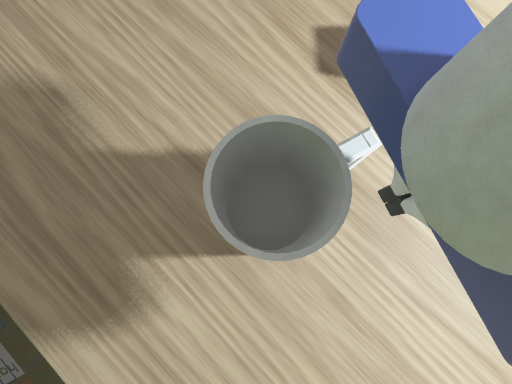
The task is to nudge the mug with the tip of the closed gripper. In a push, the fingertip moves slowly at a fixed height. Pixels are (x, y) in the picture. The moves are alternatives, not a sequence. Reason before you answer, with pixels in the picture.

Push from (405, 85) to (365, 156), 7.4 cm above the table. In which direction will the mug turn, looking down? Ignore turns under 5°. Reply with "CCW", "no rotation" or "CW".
Center of mass: (279, 196)
Looking along the push, its line passes 3.0 cm left of the center of mass.
Pushing on the left turns it clockwise.
Answer: CW

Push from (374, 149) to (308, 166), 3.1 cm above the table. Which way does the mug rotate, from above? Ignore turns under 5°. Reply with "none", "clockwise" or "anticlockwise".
Center of mass: (279, 196)
Looking along the push, its line passes 1.7 cm right of the center of mass.
Pushing on the right turns it counterclockwise.
Answer: anticlockwise
